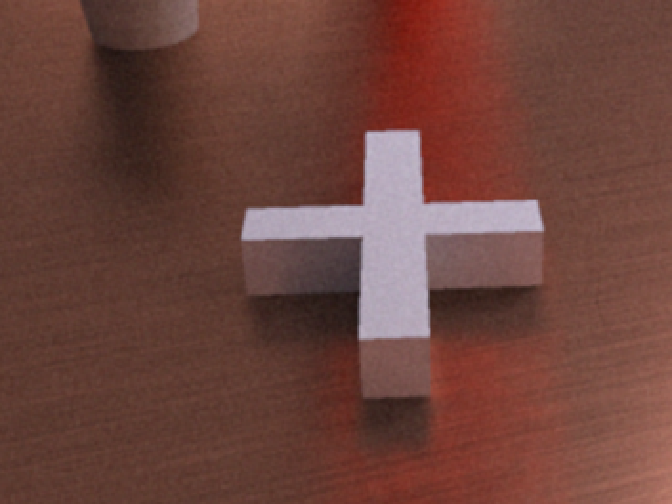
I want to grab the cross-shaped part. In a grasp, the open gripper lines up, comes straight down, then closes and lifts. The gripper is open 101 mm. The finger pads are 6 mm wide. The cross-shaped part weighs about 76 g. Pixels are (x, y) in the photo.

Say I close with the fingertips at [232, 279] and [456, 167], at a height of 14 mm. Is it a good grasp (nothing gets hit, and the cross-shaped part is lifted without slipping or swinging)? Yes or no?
Yes
